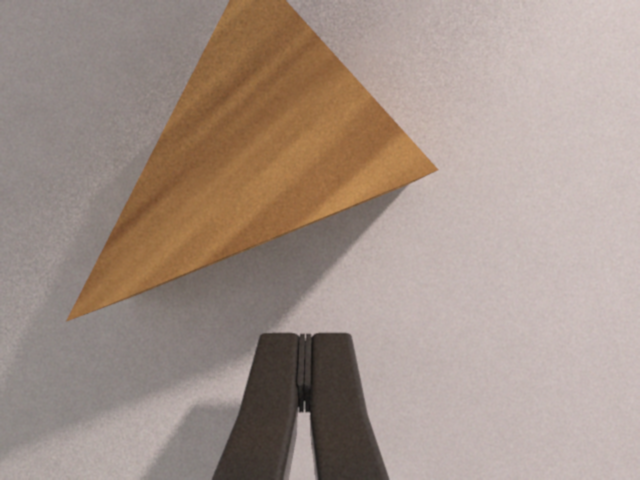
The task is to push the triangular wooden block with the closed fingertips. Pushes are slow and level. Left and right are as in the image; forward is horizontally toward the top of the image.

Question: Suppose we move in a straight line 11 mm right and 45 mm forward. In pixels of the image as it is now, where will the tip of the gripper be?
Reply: (351, 163)

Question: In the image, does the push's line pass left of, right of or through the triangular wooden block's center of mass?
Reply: Right of it

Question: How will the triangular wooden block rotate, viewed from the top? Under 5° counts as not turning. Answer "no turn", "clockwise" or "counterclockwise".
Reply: counterclockwise

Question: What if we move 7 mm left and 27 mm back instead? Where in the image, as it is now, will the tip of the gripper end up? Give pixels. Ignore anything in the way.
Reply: (276, 455)

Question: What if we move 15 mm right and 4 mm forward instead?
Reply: (367, 332)

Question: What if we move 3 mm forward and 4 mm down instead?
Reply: (306, 331)

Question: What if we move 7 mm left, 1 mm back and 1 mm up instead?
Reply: (275, 353)
